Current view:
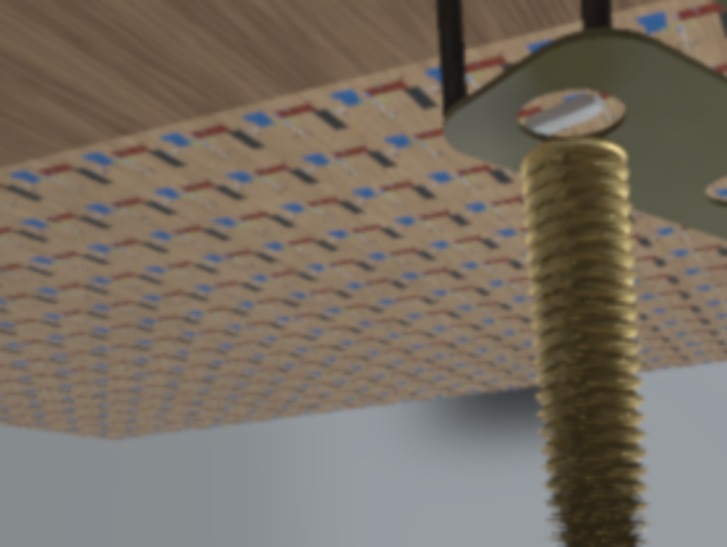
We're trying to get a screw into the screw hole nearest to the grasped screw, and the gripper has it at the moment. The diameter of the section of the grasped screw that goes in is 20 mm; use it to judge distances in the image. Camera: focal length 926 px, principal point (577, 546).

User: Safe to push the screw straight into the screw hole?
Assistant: Yes. It's lined up and straight, so push it straight in.
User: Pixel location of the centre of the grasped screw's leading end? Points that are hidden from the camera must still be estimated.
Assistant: (574, 158)
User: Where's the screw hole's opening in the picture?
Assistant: (571, 118)
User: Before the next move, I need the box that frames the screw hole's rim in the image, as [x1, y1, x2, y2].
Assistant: [516, 90, 626, 143]
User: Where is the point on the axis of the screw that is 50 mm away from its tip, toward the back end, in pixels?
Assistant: (592, 429)
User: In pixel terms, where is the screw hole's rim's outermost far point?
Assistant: (573, 143)
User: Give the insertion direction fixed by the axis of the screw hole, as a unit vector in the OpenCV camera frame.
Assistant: [-0.06, -1.00, 0.02]
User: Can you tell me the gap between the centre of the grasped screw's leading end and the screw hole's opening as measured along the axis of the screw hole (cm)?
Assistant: 0.74 cm
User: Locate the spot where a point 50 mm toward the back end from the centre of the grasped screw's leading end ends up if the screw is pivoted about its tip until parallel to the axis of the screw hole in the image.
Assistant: (591, 429)
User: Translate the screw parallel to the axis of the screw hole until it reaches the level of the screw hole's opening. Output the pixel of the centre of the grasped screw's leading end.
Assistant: (571, 118)
